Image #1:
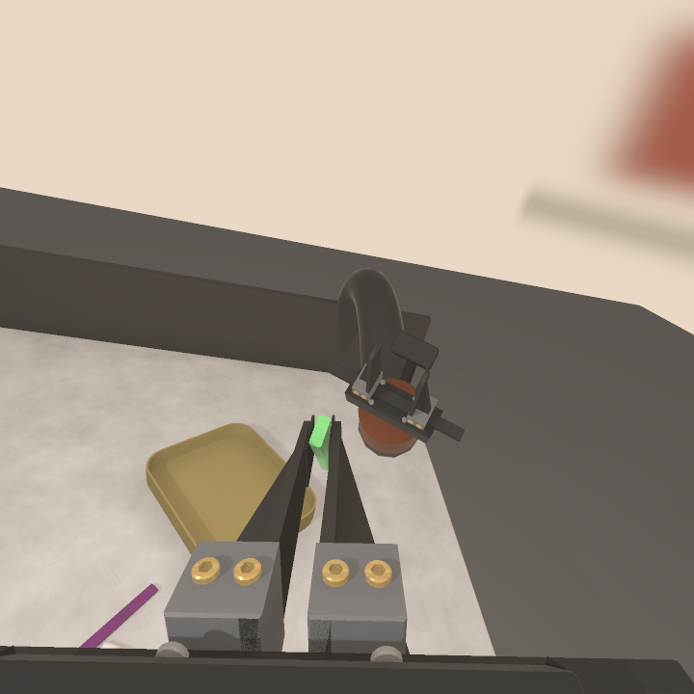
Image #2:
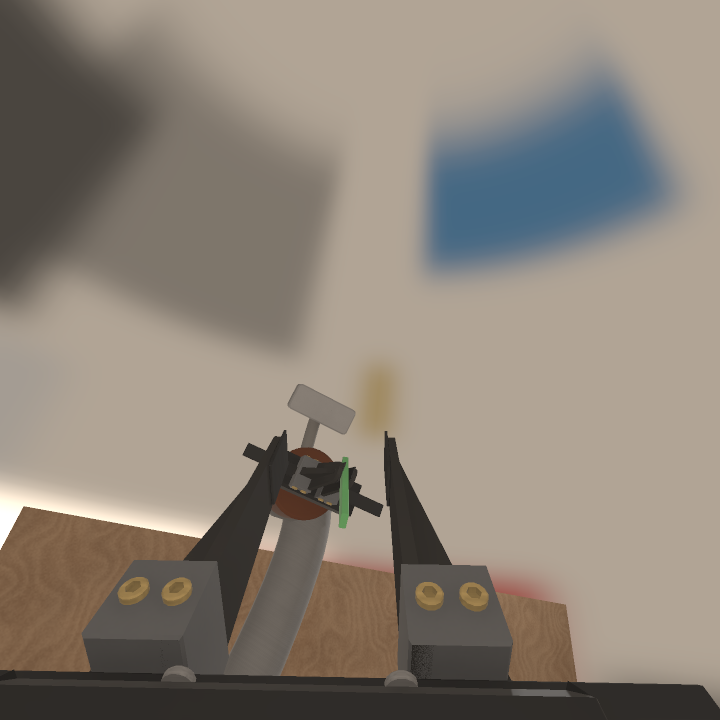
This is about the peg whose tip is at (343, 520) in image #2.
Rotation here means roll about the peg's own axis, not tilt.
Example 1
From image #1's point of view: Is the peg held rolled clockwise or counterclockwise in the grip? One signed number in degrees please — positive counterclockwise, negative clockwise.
-18

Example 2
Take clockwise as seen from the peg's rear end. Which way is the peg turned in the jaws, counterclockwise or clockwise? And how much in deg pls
Clockwise, 18°
